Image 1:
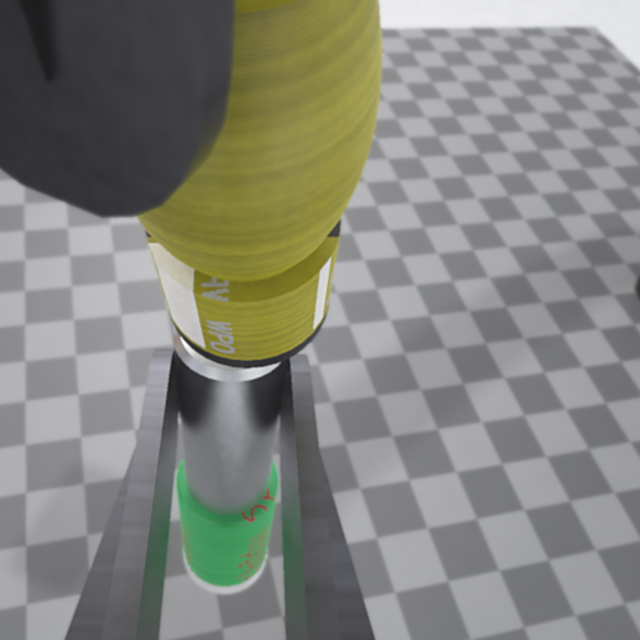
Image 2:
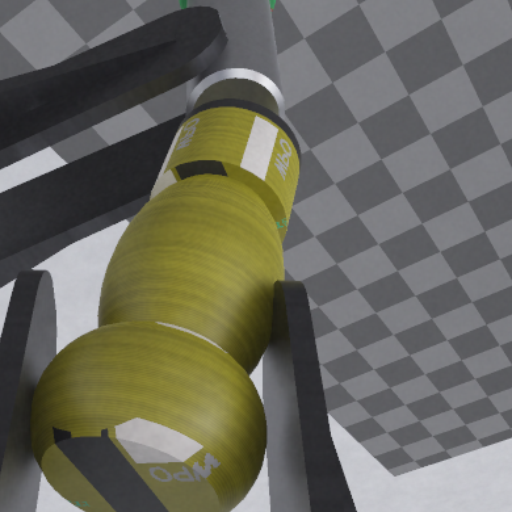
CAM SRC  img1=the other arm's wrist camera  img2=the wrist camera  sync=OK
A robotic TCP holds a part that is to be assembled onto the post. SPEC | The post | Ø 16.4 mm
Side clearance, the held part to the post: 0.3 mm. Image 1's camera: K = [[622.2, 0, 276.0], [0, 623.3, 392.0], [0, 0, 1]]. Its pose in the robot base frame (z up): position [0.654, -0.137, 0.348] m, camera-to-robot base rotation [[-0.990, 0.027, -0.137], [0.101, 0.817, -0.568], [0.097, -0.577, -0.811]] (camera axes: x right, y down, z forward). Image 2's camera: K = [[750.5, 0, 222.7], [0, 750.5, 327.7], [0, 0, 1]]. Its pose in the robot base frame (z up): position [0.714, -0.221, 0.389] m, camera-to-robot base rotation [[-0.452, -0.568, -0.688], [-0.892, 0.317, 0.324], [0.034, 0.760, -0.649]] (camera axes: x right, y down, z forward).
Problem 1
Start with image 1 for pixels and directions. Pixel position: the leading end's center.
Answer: [248, 296]
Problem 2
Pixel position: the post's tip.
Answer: [232, 329]
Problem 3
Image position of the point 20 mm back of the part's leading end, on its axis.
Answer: [241, 189]
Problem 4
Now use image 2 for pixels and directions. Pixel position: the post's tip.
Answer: [235, 117]
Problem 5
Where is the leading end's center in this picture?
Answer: [237, 154]
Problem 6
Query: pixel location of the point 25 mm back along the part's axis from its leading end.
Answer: [203, 261]
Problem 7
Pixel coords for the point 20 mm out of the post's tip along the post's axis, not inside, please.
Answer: [240, 194]
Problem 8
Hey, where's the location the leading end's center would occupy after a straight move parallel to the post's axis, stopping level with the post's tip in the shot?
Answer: [236, 128]
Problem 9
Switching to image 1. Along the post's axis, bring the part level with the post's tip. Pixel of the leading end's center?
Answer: [246, 334]
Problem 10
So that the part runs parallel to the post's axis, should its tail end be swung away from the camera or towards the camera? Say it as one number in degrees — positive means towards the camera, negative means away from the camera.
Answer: -13
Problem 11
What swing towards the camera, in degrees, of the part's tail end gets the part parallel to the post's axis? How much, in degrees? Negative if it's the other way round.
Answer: -13
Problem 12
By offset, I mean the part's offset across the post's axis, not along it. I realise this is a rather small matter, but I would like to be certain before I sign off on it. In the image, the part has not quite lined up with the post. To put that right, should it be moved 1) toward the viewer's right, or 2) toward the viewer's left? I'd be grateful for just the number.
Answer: 2
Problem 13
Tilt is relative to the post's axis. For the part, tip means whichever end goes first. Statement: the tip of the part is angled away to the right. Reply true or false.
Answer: true
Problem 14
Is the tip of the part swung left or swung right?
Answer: It's swung right.
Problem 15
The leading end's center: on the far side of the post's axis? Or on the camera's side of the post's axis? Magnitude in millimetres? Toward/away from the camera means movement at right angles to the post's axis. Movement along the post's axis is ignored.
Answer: 0.7 mm to the camera's side
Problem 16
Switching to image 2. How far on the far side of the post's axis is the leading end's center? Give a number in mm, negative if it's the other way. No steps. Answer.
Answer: 2.2
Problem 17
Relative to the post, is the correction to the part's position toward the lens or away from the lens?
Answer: Toward the lens
